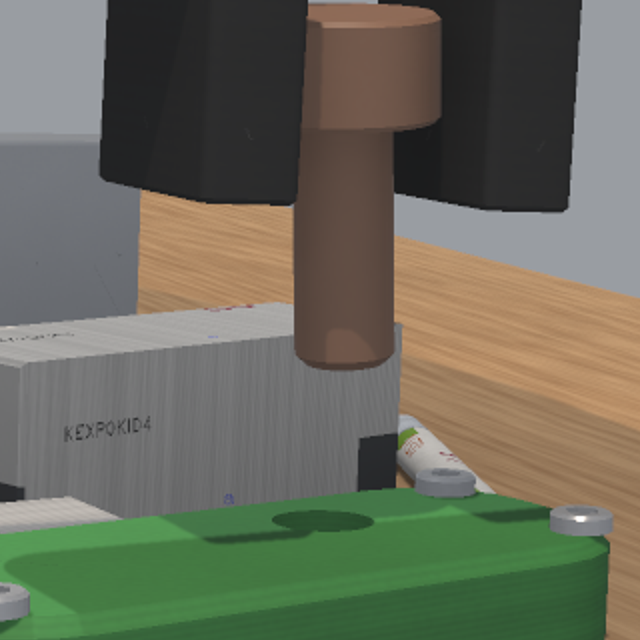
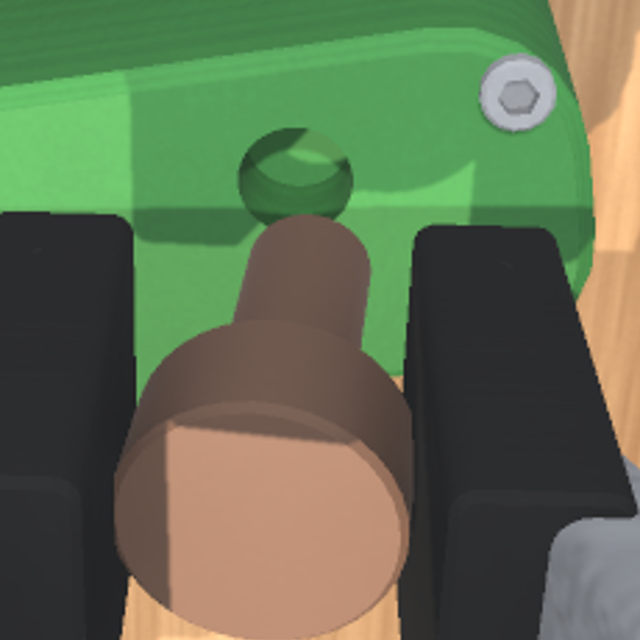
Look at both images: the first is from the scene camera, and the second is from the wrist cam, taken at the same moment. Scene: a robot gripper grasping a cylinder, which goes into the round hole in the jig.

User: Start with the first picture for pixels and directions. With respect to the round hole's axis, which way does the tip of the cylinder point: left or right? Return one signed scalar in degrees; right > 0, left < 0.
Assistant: +3
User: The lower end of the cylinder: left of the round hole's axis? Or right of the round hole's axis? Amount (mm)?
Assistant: Right, 1 mm
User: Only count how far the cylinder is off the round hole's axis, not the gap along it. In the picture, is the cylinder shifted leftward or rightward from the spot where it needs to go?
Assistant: It's shifted rightward.
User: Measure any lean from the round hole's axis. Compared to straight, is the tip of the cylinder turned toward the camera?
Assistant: No
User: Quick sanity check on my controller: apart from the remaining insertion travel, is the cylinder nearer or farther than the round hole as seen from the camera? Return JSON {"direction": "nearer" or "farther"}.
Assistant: {"direction": "farther"}
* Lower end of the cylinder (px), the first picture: (344, 362)
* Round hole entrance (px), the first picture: (323, 520)
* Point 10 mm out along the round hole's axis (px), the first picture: (327, 414)
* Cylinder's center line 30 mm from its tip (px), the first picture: (341, 39)
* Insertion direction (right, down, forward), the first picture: [-0.06, 0.99, 0.12]
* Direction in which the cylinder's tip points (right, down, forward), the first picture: [-0.02, 0.98, 0.19]
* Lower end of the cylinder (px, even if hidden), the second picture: (310, 263)
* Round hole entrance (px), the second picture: (295, 181)
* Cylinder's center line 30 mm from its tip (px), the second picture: (261, 507)
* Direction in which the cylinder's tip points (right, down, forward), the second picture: [0.11, -0.55, 0.83]
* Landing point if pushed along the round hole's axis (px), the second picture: (315, 181)
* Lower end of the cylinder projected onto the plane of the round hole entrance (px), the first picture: (338, 519)
